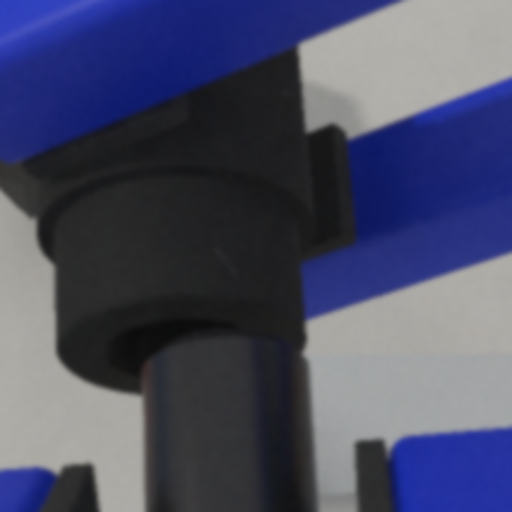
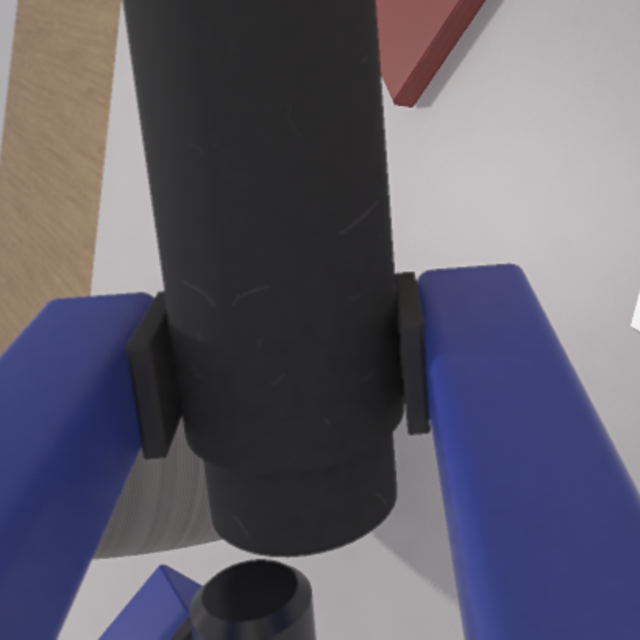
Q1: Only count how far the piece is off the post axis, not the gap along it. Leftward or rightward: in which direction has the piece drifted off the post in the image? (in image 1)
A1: Leftward

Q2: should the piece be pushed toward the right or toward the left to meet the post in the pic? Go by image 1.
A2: toward the right

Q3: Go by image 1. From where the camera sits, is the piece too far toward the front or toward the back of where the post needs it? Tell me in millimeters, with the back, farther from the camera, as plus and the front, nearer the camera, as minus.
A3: +9.0 mm

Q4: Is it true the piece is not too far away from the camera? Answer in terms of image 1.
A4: No

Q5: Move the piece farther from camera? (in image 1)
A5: No
